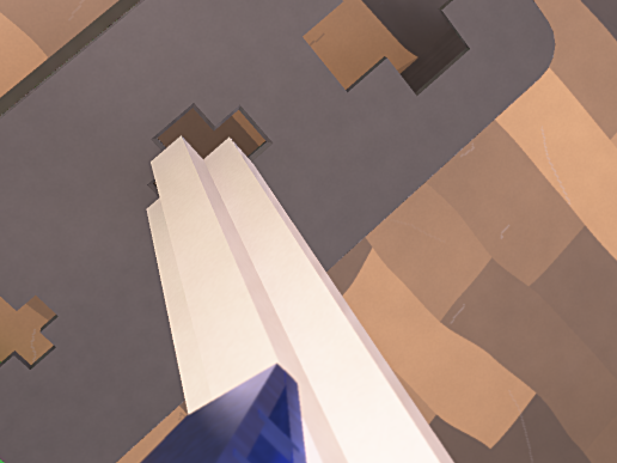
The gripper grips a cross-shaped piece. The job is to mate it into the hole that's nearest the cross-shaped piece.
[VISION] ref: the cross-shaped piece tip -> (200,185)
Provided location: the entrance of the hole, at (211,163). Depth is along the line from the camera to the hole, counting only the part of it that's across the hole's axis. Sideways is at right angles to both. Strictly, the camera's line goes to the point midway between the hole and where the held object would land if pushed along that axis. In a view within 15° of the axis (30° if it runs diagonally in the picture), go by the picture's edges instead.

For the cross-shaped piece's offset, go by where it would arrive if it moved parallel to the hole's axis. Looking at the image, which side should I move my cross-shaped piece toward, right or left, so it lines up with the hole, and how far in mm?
Right, 4.0 mm
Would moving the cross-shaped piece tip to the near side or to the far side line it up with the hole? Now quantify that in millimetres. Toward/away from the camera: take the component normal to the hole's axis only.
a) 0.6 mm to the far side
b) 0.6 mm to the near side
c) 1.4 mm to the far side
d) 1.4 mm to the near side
d
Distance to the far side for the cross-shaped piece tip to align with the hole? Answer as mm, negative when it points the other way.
-1.4
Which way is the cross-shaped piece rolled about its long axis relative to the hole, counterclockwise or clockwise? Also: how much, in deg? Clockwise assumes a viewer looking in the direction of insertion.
0°
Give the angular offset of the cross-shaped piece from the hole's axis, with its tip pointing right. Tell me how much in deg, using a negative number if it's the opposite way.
-1
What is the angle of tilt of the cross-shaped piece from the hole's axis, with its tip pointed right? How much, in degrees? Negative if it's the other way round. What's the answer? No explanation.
-1
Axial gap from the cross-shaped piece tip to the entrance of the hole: 6.4 mm
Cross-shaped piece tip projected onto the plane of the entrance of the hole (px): (196,176)
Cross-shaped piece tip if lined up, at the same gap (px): (215,172)
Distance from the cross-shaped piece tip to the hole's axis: 4.3 mm
